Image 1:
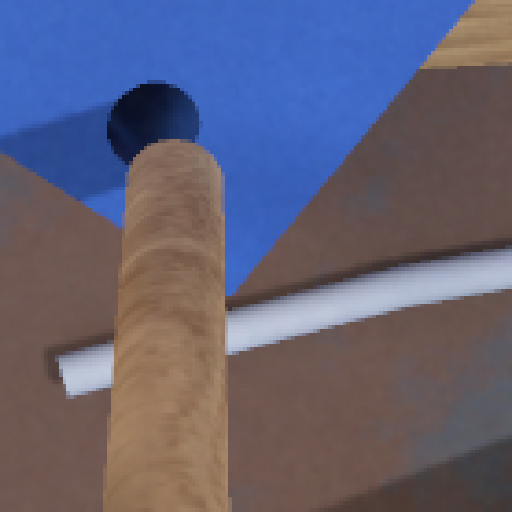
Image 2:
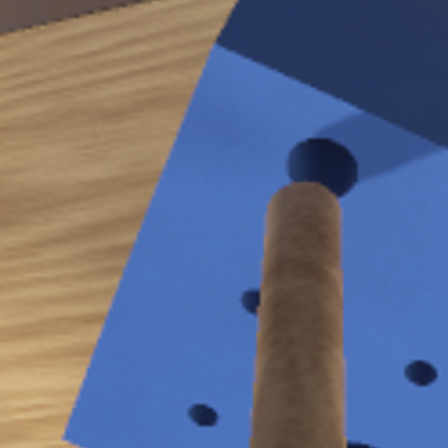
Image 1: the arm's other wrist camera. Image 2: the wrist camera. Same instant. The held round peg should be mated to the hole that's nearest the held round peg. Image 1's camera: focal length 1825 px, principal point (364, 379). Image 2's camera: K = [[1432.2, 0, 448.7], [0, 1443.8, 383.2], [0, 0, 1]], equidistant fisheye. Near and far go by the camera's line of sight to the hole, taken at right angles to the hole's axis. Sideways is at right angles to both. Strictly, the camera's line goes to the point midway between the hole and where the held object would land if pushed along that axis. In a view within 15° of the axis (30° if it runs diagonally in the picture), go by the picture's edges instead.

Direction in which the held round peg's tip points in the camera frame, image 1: [-0.07, -0.57, 0.82]
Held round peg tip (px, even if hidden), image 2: (303, 212)
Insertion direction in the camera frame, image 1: [-0.30, -0.48, 0.82]
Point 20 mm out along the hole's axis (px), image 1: (206, 221)
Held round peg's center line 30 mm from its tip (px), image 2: (299, 373)
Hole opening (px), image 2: (322, 168)
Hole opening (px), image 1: (153, 127)

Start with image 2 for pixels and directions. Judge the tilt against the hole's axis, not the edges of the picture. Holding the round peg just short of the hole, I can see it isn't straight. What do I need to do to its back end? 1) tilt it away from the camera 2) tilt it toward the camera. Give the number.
1

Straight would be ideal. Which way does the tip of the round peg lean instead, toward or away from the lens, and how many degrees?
Away from the lens, 11°
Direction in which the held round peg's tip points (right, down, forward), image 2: [-0.07, -0.57, 0.82]
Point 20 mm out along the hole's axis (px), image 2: (282, 280)

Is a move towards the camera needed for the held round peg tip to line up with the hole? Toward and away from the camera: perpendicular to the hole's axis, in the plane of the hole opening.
No
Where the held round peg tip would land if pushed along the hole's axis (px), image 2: (321, 162)
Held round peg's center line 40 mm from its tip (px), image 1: (167, 472)
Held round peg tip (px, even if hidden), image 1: (175, 179)
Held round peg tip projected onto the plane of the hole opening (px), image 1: (151, 136)
